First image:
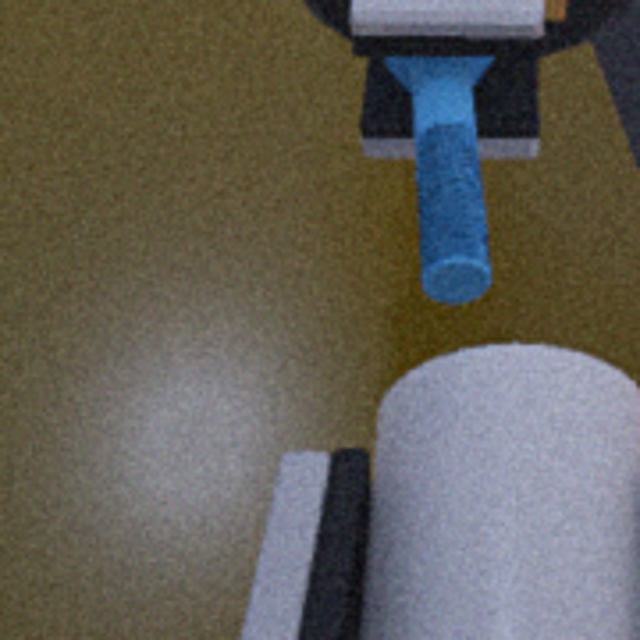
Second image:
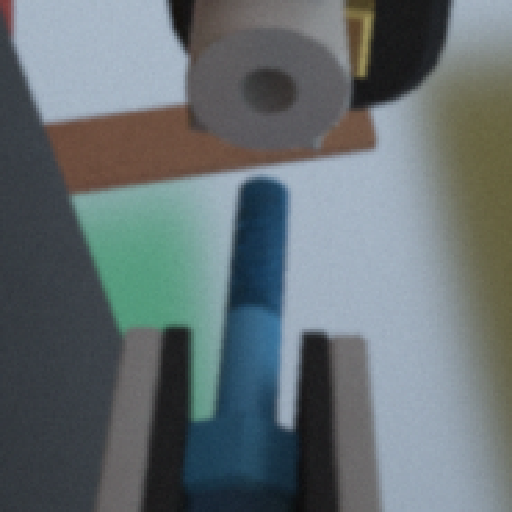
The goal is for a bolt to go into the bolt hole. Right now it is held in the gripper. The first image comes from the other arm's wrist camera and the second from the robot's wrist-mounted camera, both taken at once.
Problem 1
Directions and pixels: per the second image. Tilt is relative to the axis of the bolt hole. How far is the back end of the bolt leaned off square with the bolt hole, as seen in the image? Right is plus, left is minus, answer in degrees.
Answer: -3°

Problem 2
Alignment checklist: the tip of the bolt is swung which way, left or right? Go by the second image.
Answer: right

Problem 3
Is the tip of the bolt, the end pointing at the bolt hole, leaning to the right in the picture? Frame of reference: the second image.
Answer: Yes

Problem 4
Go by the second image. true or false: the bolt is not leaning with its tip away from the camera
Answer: true

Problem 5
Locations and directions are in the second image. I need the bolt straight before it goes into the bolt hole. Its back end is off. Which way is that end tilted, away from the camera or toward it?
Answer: Away from the camera.

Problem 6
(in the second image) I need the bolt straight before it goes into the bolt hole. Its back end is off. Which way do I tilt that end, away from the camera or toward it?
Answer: Toward the camera.

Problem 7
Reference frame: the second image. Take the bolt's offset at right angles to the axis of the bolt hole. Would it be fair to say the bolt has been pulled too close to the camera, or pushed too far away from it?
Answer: pushed
